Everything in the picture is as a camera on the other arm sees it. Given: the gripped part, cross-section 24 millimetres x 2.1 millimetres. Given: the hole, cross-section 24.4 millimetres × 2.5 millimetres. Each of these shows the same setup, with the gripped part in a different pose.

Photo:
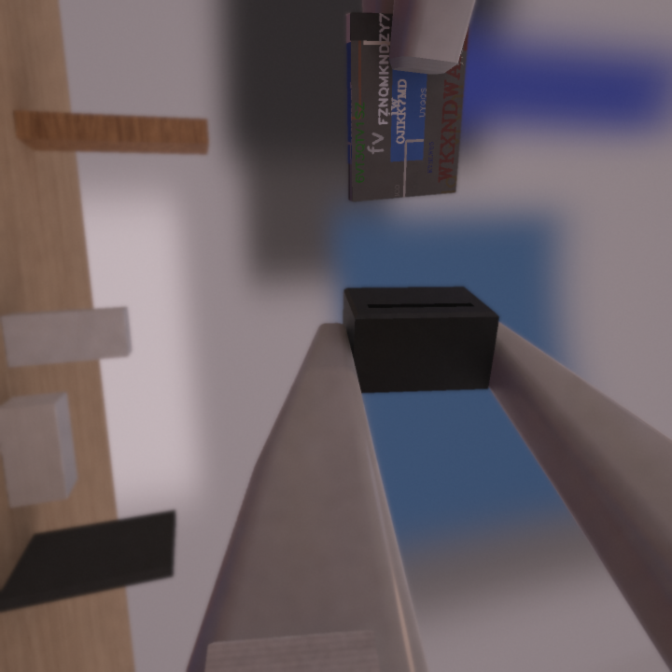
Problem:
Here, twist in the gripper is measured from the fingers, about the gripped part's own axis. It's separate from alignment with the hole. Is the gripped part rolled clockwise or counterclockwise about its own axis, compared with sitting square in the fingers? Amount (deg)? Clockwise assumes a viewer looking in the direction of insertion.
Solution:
3 degrees clockwise
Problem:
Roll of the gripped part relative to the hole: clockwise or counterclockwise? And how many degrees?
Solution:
14 degrees counterclockwise
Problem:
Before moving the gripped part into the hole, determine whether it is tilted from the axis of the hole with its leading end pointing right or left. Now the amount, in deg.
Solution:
2 degrees right
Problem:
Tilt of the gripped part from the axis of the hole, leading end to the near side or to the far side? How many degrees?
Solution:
3 degrees to the far side
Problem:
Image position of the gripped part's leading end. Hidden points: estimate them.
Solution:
[403, 196]

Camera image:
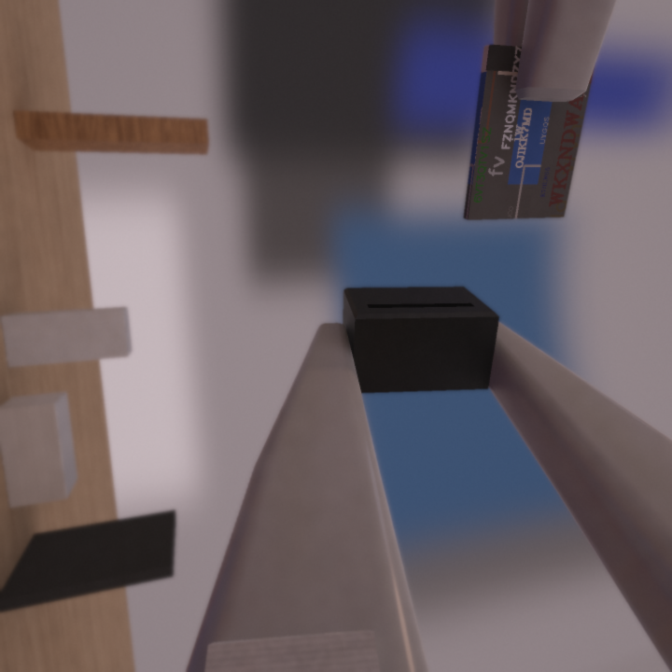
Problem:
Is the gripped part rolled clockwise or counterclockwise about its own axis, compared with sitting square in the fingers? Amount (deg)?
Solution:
10 degrees counterclockwise
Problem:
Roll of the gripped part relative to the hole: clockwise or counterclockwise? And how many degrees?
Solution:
10 degrees counterclockwise
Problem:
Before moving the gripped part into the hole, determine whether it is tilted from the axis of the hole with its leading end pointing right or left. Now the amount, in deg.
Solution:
0 degrees
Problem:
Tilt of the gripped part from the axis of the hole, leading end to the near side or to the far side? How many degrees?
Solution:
1 degree to the far side
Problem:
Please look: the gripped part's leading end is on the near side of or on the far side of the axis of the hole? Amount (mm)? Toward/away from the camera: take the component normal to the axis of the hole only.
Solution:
7.8 mm to the far side
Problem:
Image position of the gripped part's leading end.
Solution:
[514, 218]

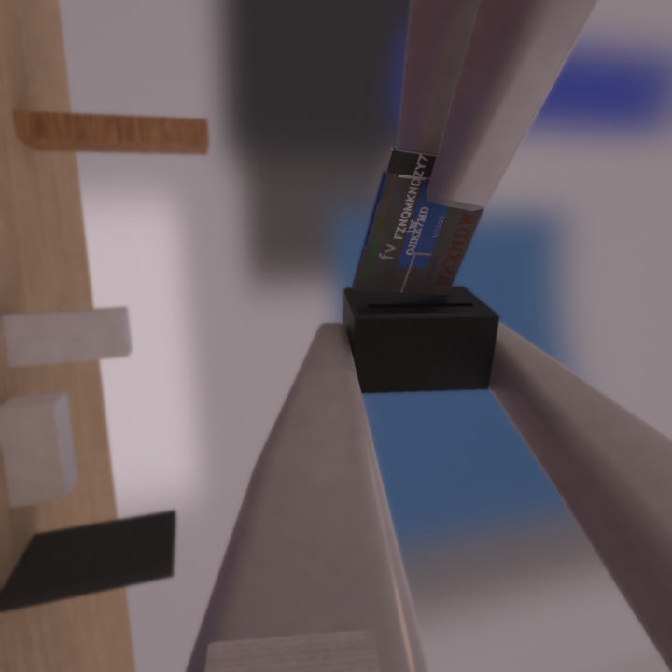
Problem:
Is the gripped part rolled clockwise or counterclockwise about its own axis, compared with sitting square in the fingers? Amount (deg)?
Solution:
10 degrees clockwise
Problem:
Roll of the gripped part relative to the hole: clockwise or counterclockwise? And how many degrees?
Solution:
9 degrees counterclockwise
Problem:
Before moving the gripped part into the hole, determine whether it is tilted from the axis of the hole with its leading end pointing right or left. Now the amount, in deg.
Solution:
13 degrees left
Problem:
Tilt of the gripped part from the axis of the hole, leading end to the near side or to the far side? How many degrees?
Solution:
14 degrees to the far side
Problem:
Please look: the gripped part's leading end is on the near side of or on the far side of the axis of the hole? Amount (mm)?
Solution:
4.4 mm to the far side
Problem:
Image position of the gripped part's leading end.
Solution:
[401, 291]

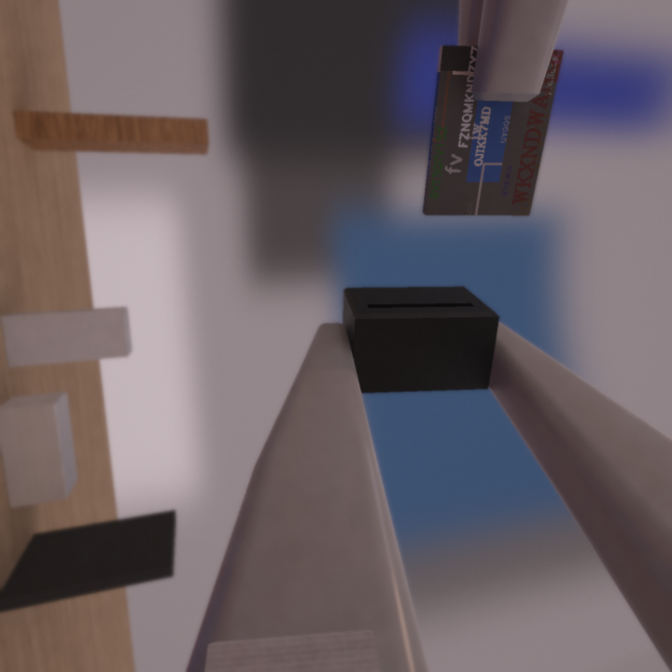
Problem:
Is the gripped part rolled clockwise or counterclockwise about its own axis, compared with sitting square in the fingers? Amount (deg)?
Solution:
0 degrees
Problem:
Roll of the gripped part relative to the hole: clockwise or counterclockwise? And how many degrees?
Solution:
0 degrees
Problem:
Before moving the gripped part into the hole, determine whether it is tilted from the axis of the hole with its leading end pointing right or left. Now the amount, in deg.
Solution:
1 degree left
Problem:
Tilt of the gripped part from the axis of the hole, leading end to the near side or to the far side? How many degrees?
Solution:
4 degrees to the far side
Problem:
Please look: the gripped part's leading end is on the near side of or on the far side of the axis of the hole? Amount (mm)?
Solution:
7.9 mm to the far side
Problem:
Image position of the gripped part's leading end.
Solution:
[476, 214]

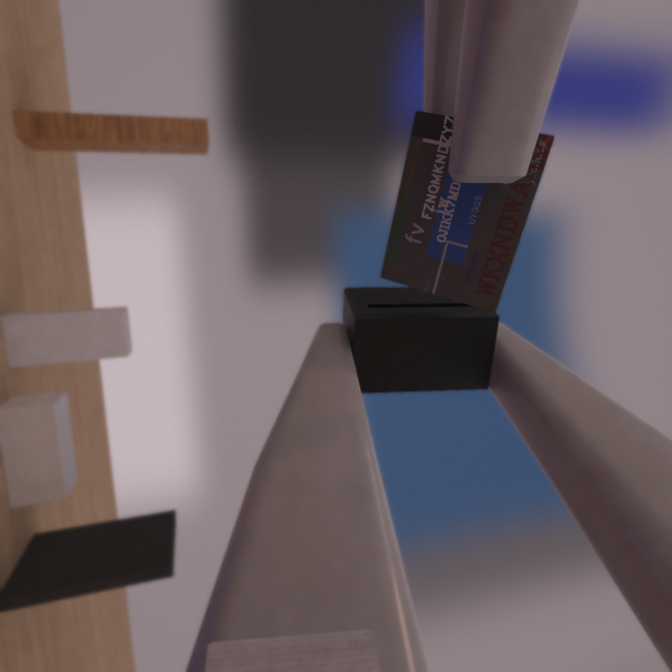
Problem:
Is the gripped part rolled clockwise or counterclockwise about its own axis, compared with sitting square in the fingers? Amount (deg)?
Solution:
30 degrees clockwise
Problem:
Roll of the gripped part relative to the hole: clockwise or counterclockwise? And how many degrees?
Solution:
30 degrees clockwise
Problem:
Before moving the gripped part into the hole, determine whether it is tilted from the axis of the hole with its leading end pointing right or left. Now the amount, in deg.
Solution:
9 degrees left
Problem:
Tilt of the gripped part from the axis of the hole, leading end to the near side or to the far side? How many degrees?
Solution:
2 degrees to the far side
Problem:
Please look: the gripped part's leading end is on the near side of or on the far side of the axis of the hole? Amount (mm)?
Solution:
10.6 mm to the near side
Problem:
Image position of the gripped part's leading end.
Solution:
[436, 293]

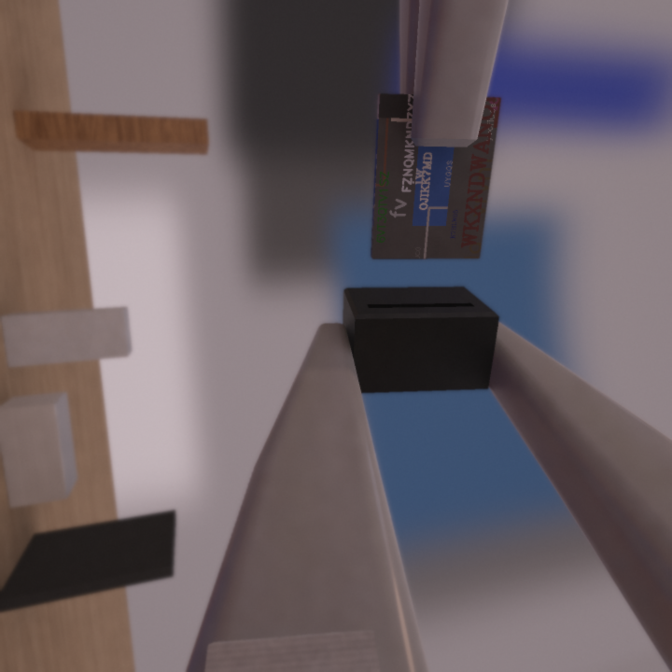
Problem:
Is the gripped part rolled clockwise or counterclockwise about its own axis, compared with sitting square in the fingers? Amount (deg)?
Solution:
0 degrees
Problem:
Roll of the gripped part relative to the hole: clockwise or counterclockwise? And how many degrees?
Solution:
0 degrees
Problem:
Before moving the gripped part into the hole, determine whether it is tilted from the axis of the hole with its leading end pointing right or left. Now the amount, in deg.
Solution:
0 degrees
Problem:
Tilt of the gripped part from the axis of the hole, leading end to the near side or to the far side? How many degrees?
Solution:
0 degrees
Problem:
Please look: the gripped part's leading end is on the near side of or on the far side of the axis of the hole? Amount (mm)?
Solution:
0.0 mm
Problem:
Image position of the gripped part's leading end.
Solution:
[425, 258]

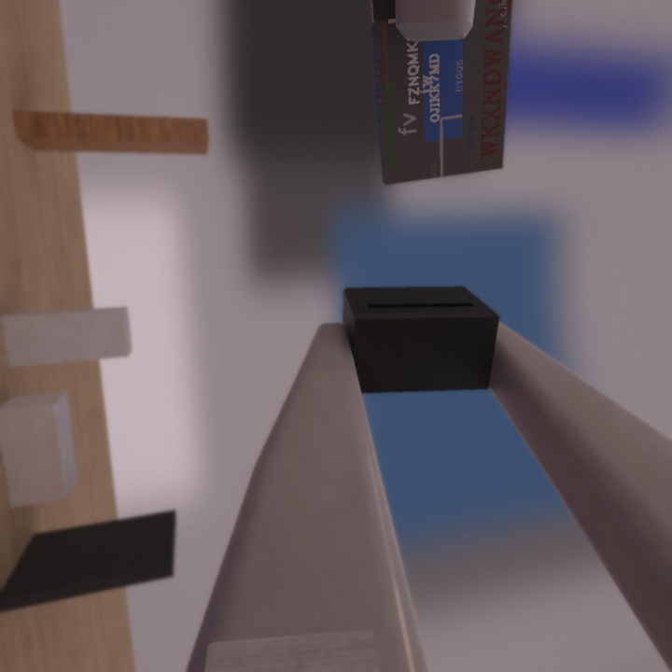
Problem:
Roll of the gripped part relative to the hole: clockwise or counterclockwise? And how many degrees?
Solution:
1 degree clockwise
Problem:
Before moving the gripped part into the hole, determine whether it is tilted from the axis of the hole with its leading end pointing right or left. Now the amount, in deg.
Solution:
6 degrees right
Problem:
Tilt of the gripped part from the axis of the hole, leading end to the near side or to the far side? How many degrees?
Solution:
10 degrees to the far side
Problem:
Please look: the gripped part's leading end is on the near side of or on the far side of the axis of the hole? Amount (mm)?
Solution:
1.3 mm to the near side
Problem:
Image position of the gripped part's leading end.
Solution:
[442, 176]

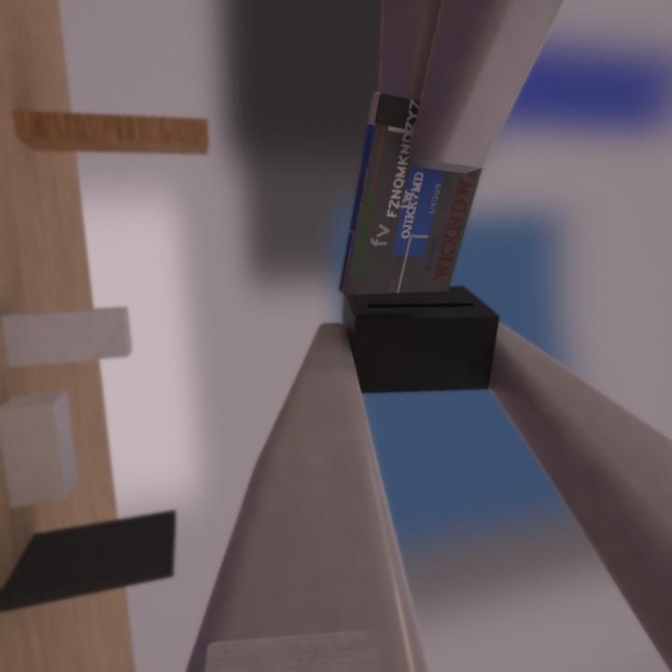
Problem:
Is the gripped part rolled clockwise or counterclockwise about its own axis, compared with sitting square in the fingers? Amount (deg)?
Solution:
0 degrees
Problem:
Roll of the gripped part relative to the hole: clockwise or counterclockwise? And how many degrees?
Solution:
23 degrees counterclockwise
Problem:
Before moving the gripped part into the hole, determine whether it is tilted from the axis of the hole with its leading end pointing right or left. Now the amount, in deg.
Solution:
9 degrees left
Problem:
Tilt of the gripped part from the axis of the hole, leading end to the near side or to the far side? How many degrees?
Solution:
1 degree to the far side
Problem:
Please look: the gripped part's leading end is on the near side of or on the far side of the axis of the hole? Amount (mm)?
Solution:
18.1 mm to the near side
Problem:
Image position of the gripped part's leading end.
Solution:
[396, 291]
